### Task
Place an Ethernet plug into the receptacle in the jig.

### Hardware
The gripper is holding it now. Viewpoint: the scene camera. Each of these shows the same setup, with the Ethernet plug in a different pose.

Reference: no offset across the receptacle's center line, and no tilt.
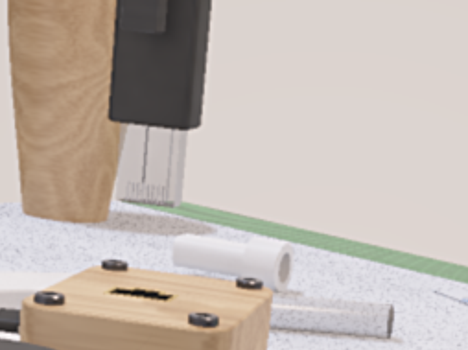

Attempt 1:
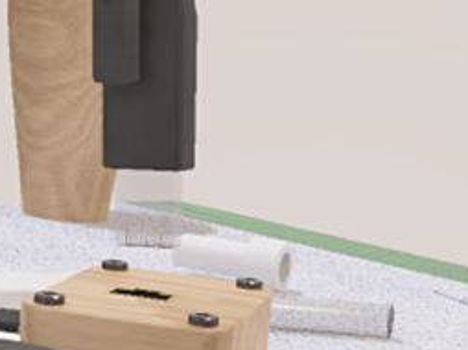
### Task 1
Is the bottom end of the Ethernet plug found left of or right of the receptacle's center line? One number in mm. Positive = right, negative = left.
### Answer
0.6
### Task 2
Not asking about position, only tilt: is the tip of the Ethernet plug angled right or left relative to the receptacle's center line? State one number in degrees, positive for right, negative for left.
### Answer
4
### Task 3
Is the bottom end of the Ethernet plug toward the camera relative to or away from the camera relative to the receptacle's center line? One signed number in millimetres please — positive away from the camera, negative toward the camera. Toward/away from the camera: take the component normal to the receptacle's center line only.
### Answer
2.7
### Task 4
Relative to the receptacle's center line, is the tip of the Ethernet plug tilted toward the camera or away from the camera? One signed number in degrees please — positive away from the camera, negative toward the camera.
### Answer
-4
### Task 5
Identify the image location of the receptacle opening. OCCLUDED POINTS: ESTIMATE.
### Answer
(141, 294)

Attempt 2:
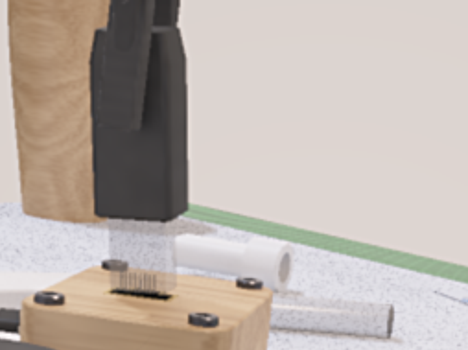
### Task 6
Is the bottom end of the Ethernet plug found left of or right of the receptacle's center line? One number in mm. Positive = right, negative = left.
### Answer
0.4
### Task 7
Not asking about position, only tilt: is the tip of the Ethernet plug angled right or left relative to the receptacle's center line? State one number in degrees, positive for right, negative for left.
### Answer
6
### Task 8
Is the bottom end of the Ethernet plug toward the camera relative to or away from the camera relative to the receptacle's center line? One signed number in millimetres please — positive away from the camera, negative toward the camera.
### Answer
1.6
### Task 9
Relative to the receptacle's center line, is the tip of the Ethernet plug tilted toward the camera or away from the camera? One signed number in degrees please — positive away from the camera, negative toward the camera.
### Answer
4
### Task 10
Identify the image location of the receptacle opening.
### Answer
(141, 294)

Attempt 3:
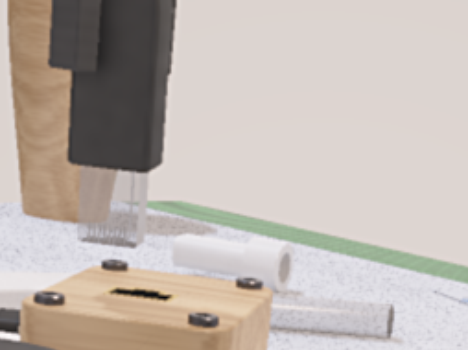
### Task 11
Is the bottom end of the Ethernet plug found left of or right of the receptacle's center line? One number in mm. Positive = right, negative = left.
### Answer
-6.6
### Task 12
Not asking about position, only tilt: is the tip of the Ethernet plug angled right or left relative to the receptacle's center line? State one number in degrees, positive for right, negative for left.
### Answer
1
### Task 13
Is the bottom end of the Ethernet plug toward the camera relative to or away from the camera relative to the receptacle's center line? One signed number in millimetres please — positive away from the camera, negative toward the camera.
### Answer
-3.4
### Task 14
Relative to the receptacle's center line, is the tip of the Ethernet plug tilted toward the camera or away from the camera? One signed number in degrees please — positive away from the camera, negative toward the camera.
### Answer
3
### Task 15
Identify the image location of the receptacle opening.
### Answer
(141, 294)

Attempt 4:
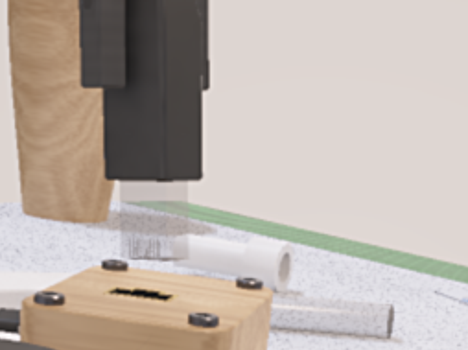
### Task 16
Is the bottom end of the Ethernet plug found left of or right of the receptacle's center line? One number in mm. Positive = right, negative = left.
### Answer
2.1
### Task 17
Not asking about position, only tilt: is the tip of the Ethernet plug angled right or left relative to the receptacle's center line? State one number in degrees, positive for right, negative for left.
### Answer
6
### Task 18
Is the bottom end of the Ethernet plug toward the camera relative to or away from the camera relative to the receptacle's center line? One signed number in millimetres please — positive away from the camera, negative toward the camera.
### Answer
-4.1
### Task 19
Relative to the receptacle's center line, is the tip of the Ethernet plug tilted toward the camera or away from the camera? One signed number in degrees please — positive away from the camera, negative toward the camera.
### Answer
-5
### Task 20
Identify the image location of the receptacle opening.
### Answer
(141, 294)
